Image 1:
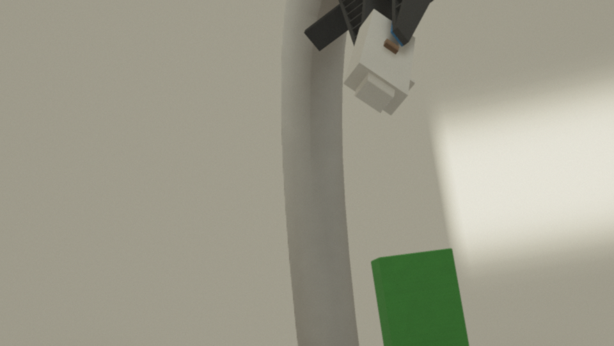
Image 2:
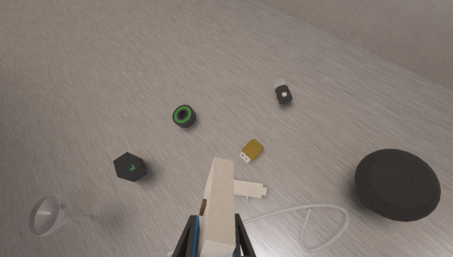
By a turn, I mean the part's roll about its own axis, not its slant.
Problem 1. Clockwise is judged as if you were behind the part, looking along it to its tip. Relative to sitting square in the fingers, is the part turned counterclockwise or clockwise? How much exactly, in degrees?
17° clockwise

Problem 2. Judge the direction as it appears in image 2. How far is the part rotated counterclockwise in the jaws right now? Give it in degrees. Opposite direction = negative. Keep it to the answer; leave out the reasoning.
-17

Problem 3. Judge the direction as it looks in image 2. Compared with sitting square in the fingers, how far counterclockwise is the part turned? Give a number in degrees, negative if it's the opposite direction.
-17
